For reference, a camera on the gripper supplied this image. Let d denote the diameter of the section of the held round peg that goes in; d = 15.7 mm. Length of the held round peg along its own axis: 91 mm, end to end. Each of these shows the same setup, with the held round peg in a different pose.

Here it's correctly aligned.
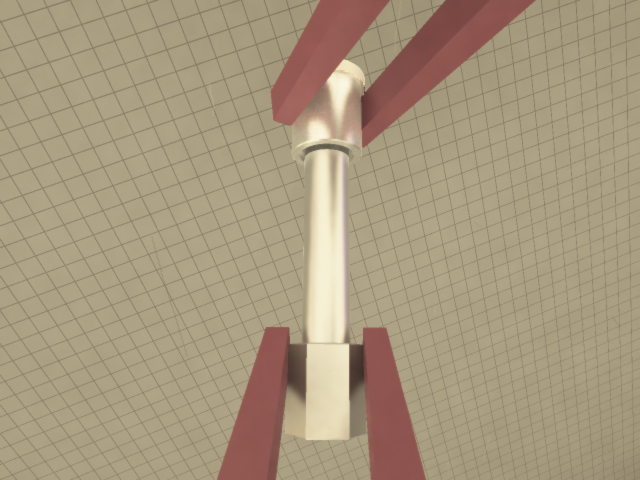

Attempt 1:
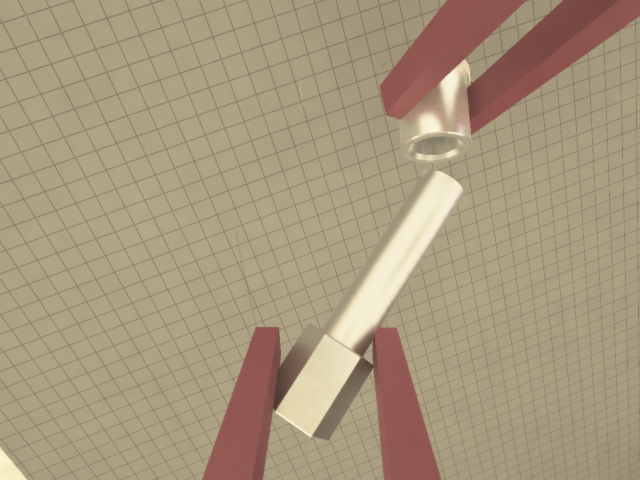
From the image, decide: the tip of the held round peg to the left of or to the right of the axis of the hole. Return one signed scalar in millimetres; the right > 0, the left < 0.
1.8
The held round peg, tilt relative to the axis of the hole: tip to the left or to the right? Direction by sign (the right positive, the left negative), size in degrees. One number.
32
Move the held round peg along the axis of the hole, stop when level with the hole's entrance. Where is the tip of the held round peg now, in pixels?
(440, 142)

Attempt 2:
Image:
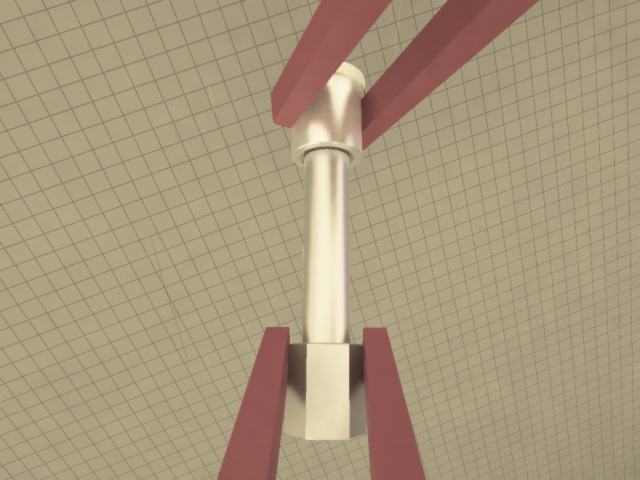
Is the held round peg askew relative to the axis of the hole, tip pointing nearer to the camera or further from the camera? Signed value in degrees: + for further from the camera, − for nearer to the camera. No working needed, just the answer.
0
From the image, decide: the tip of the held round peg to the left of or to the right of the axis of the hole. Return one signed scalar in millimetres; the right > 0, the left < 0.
0.0
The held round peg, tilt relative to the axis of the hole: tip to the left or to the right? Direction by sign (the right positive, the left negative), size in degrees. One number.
0
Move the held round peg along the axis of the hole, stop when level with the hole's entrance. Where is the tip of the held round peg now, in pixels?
(326, 158)

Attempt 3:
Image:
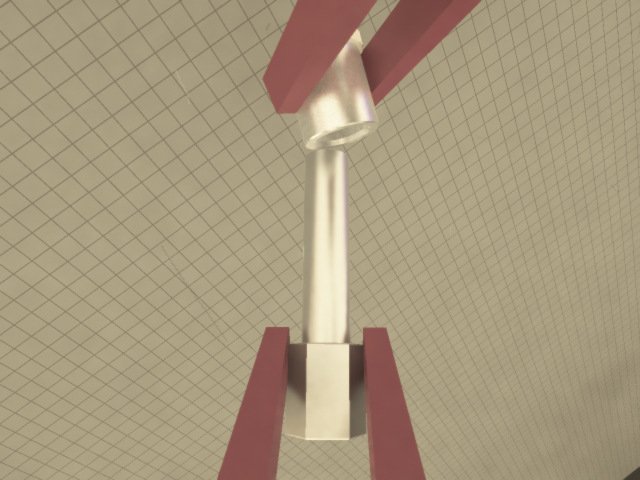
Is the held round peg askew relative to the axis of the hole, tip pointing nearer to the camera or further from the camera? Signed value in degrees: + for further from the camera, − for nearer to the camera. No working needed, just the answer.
14
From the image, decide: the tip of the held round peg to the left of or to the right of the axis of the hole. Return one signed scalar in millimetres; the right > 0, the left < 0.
-6.9
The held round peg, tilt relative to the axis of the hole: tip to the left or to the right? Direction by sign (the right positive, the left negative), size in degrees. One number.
13
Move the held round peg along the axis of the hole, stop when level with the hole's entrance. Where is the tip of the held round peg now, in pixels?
(324, 151)

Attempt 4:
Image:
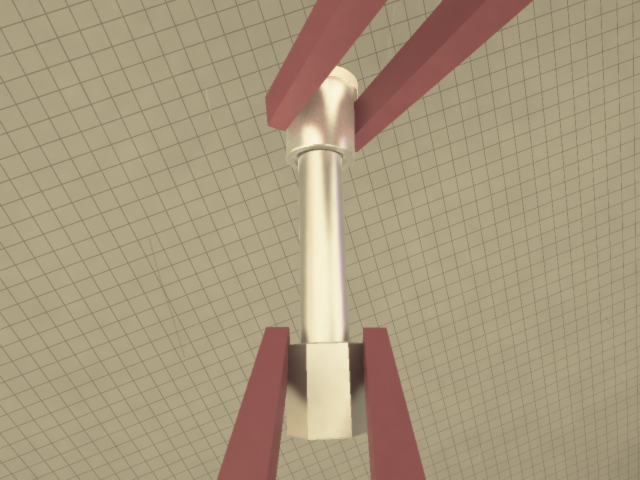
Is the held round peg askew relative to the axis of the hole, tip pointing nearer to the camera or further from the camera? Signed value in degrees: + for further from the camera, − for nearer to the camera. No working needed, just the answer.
1
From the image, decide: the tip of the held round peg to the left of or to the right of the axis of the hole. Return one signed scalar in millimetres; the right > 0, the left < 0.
-0.1
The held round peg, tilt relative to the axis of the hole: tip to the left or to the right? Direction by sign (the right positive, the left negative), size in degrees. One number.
-2
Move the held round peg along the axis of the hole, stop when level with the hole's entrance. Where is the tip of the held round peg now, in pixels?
(320, 157)

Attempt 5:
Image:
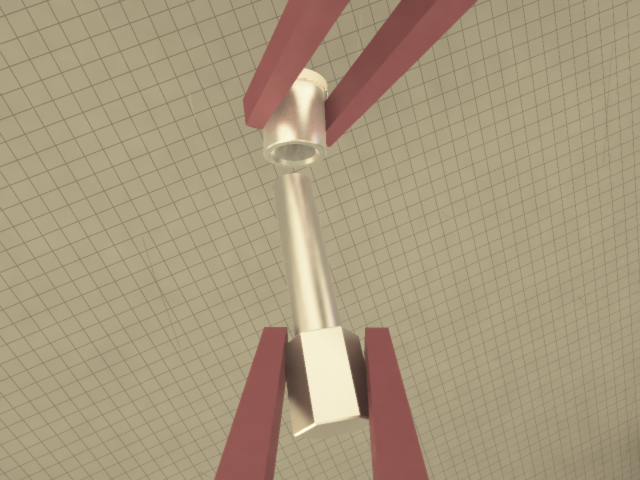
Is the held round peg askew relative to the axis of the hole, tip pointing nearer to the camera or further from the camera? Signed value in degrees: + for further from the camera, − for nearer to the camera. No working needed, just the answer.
17
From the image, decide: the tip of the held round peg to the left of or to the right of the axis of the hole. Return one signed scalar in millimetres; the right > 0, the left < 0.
-1.5
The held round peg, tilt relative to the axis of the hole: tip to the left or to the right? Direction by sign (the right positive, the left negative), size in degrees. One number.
-7
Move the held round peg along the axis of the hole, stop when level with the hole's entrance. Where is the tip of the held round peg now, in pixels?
(291, 156)

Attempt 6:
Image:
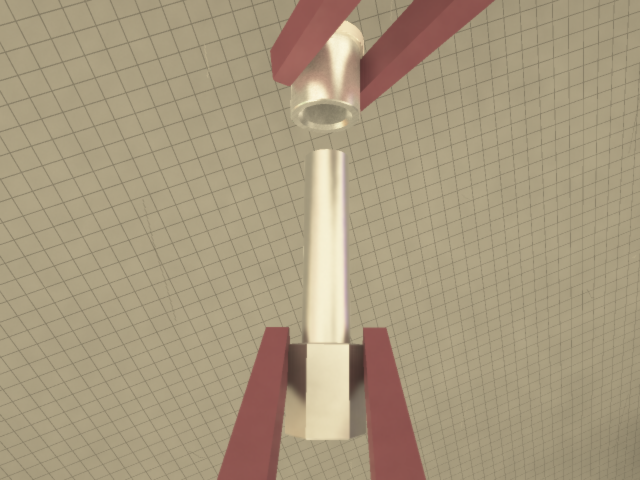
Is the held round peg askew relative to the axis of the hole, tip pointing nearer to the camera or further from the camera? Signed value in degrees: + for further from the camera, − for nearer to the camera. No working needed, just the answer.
2
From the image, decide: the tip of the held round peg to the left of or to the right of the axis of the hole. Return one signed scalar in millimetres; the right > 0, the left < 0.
0.8
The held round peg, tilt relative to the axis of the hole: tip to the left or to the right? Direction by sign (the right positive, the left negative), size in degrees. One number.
0
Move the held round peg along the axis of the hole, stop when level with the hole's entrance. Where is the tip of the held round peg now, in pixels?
(327, 120)

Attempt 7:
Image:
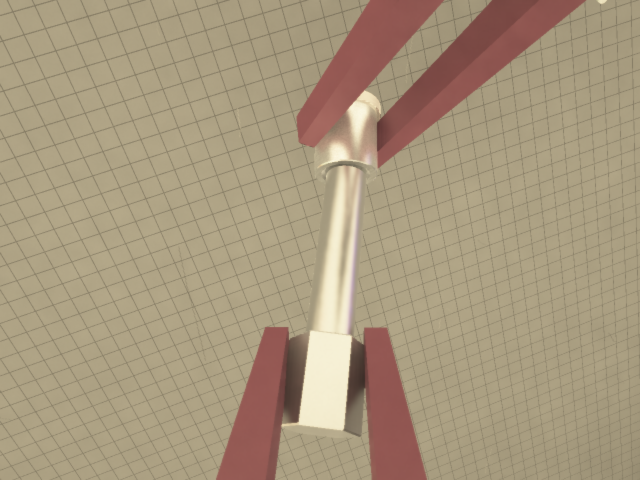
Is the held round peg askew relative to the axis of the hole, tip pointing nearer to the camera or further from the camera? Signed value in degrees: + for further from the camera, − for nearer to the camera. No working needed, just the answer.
11
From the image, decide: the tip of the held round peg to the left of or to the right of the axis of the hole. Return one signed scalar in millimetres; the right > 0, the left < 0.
0.3
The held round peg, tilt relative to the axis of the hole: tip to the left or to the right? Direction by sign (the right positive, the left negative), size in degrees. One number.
4
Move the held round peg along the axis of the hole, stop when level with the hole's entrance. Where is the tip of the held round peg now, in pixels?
(346, 169)
